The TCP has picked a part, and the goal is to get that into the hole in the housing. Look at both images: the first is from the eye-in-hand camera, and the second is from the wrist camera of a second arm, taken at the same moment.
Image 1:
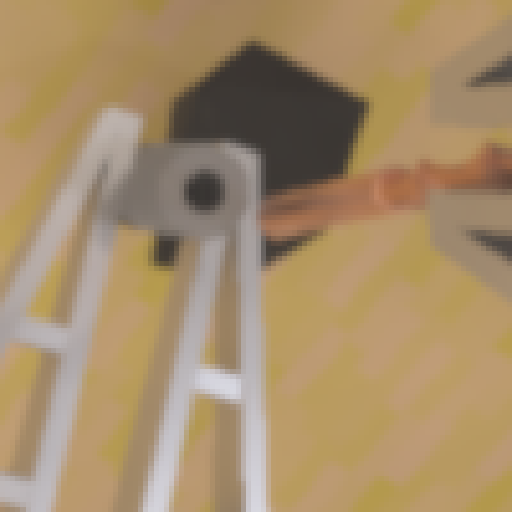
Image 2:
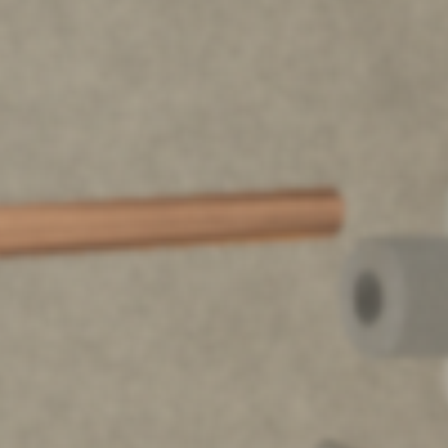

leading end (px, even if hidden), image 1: (274, 217)
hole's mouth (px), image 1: (205, 191)
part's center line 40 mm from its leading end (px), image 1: (445, 178)
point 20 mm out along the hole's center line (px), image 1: (274, 196)
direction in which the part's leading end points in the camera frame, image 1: [-0.20, 0.13, 0.97]
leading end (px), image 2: (336, 212)
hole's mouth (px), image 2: (367, 298)
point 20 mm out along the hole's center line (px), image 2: (158, 301)
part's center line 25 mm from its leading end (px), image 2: (56, 228)
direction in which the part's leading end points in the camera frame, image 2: [0.98, -0.07, 0.20]
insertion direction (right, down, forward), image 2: [0.95, -0.01, 0.32]
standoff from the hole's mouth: 3.4 mm
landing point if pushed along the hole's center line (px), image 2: (371, 212)
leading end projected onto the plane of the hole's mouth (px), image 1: (262, 216)
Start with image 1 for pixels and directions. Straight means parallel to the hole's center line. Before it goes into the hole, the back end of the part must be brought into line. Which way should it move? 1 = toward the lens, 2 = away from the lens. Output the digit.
2
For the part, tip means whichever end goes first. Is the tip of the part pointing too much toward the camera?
No
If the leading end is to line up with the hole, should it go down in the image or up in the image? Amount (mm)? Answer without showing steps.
up, 2.3 mm
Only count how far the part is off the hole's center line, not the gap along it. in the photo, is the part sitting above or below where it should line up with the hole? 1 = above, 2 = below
2
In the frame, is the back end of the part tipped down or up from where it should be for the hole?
up
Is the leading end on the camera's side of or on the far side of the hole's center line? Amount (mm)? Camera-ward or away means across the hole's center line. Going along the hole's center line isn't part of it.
far side, 7.2 mm
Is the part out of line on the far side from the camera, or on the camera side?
On the far side from the camera, 7.2 mm.
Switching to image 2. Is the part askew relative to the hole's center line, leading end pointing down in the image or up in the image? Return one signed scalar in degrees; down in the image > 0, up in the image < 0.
-3
